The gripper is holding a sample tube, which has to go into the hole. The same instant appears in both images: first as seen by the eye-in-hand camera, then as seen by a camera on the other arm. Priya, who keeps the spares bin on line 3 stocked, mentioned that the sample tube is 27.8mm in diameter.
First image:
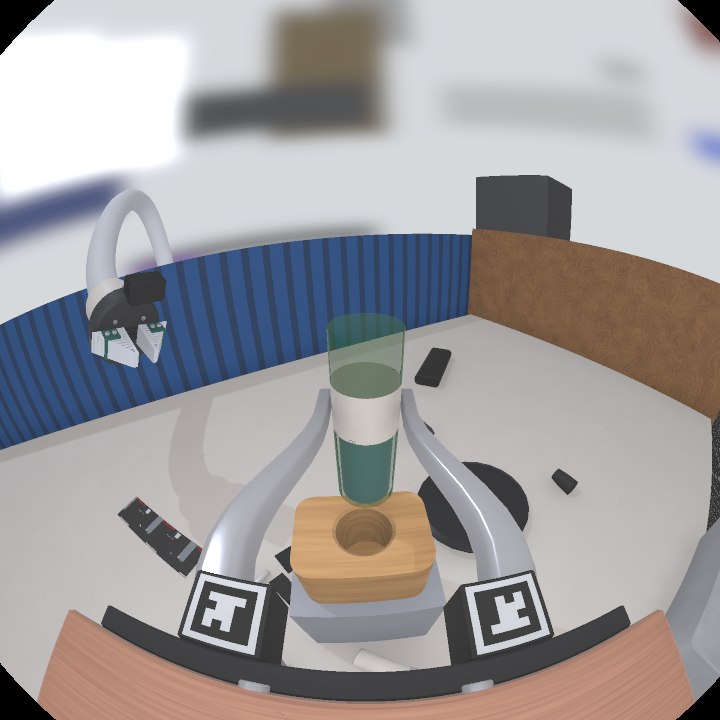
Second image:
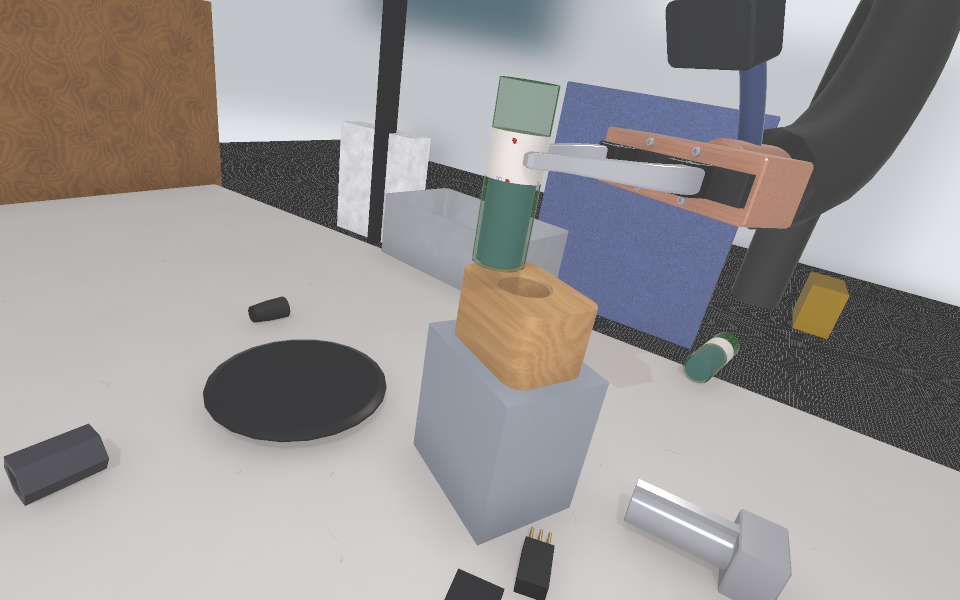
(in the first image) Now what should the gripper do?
Move the sample tube 2.4 mm to the left and 18.1 mm nearer to the camera. Then slide it straight in.
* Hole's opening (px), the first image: (363, 529)
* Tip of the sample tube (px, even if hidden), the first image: (365, 487)
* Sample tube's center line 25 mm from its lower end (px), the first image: (365, 454)
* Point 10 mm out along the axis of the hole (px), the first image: (363, 518)
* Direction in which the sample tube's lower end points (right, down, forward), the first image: [0.00, 0.89, 0.45]
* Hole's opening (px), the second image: (524, 285)
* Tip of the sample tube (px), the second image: (498, 263)
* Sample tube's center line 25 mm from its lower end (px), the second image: (506, 216)
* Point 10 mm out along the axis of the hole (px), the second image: (527, 267)
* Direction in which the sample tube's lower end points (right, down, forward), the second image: [-0.15, 0.91, 0.38]
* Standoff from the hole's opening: 12.4 mm
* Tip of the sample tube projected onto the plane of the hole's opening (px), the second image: (493, 285)
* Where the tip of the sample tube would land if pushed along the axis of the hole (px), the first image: (366, 501)

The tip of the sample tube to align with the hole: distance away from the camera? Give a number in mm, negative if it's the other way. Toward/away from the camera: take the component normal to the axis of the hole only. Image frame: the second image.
+9.2

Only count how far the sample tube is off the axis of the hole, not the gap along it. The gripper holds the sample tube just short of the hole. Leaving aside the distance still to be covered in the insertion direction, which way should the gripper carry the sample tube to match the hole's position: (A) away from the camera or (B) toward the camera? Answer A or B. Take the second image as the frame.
A
